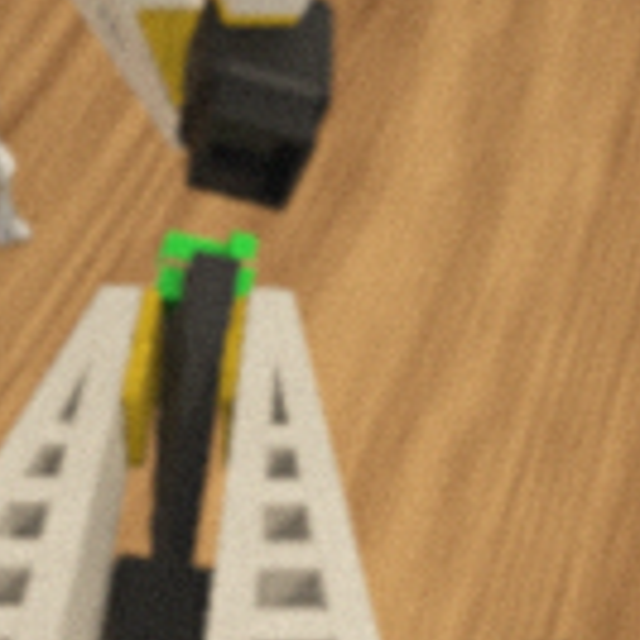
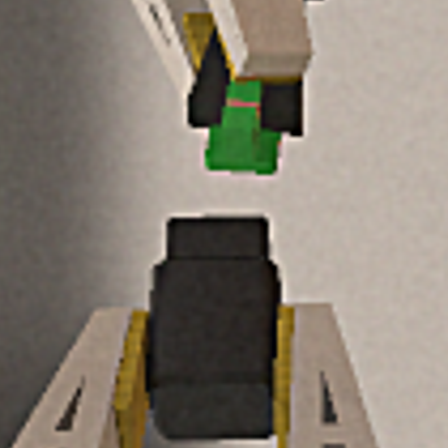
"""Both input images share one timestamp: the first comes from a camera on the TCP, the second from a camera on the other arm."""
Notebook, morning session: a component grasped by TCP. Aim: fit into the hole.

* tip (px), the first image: (204, 248)
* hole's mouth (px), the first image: (249, 165)
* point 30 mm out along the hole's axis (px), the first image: (234, 376)
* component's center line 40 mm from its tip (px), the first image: (168, 592)
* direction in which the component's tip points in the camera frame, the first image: [0.02, -0.83, 0.56]
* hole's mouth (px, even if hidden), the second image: (221, 245)
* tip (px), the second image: (238, 150)
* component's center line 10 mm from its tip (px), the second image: (249, 92)
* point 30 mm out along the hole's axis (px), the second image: (227, 66)
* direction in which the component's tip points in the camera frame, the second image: [-0.08, 0.81, -0.58]
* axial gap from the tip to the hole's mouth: 12 mm
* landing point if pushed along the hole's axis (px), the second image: (236, 227)
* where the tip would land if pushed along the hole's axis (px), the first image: (211, 169)

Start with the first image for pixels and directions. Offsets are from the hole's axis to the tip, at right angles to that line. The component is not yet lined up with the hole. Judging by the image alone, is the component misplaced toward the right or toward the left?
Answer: Toward the left

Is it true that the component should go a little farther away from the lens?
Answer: No

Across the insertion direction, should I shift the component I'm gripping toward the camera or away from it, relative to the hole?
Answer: I should shift it toward the camera.

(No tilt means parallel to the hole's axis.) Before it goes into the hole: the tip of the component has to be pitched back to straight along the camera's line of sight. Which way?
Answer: Away from the lens

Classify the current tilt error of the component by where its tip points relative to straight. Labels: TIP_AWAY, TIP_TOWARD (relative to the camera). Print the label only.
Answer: TIP_TOWARD

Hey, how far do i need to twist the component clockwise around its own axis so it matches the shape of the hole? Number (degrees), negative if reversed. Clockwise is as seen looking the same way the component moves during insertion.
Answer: 1

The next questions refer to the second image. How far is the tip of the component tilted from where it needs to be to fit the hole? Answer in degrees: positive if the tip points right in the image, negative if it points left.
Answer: -7°

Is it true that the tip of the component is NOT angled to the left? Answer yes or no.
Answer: no
